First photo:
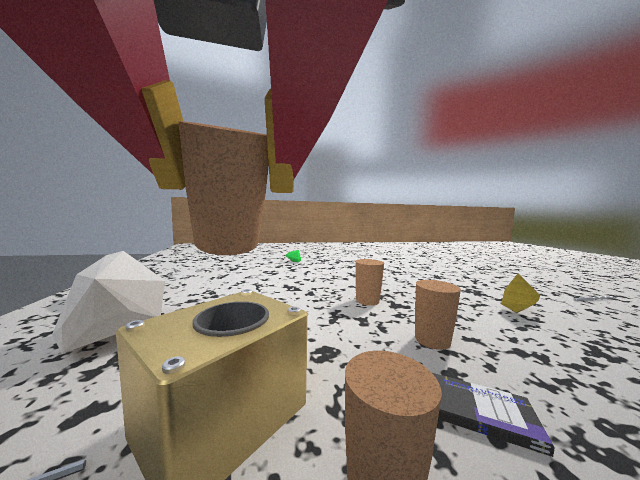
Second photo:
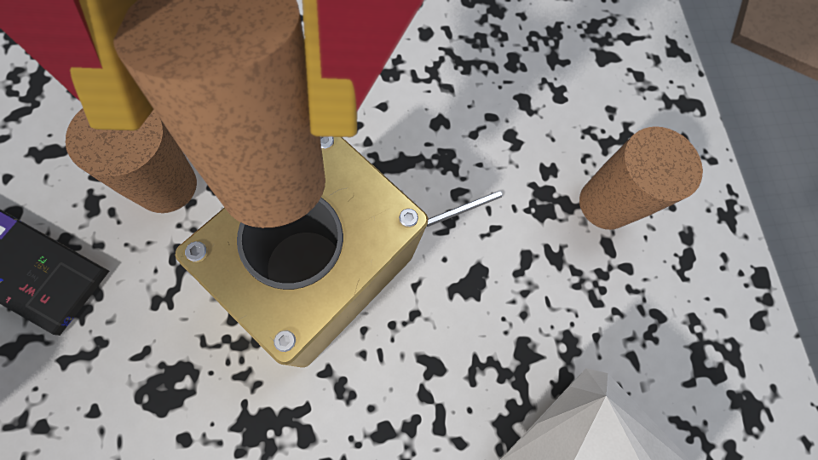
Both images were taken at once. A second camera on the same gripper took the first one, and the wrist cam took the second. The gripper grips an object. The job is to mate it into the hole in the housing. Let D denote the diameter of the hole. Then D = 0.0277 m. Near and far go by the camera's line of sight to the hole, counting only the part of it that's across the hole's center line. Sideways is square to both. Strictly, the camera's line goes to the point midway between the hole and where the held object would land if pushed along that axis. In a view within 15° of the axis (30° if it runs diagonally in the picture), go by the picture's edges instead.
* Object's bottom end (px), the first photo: [227, 241]
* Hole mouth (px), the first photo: [232, 314]
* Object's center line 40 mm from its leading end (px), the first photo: [228, 133]
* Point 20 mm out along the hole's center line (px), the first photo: [231, 269]
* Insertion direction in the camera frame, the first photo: [-0.02, 0.99, 0.13]
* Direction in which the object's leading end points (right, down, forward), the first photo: [-0.16, 0.91, 0.39]
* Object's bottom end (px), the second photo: [274, 185]
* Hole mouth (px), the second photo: [290, 236]
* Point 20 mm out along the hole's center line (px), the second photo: [279, 214]
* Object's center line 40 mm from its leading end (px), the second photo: [211, 28]
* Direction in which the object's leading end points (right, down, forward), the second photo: [0.01, 0.55, 0.83]
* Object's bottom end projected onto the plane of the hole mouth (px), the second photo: [292, 226]
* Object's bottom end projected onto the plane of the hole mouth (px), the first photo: [229, 317]
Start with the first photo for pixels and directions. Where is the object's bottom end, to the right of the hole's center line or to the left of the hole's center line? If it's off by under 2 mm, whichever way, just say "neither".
neither
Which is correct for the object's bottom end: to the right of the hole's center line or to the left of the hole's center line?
Left
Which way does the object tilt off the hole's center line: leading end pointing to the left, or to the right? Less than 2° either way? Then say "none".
none
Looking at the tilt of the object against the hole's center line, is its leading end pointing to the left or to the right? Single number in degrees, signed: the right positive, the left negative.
-2
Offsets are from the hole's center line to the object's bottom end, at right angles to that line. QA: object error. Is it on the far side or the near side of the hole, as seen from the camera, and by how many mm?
Near side, 2.9 mm
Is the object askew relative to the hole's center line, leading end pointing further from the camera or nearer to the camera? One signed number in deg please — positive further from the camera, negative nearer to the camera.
17
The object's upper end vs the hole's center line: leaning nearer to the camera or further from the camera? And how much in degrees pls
Nearer, 17°
